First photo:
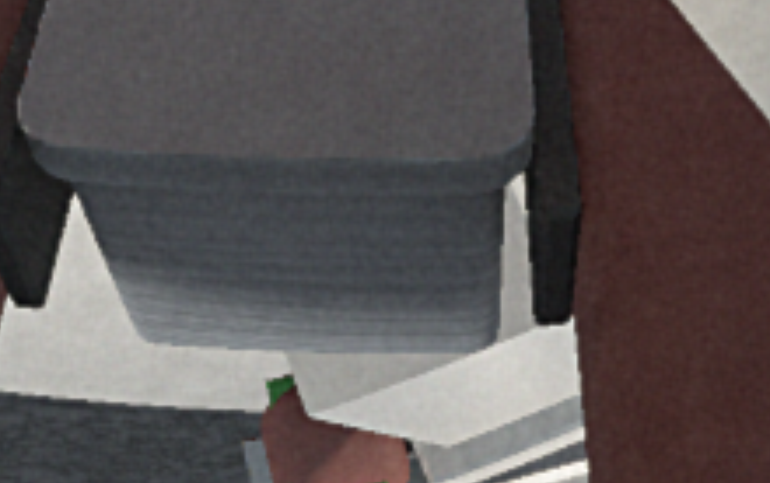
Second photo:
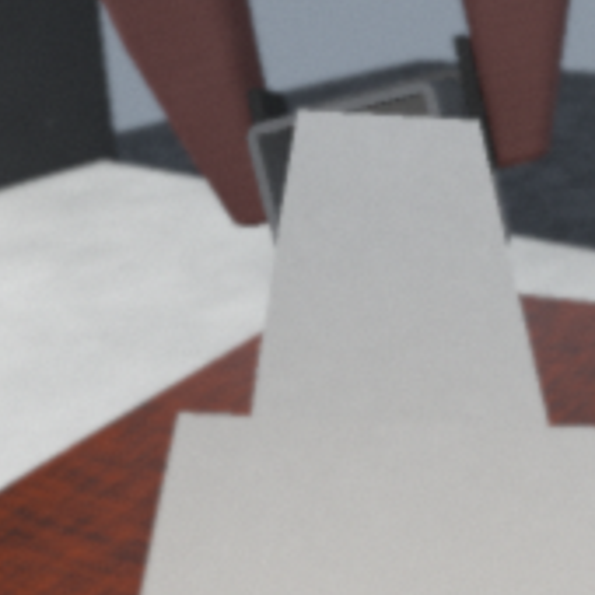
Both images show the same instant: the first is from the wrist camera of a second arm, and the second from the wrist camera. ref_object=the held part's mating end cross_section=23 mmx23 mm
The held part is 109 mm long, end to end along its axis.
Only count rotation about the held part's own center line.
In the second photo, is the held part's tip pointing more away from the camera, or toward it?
Away
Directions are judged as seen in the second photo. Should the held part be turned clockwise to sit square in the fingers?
No
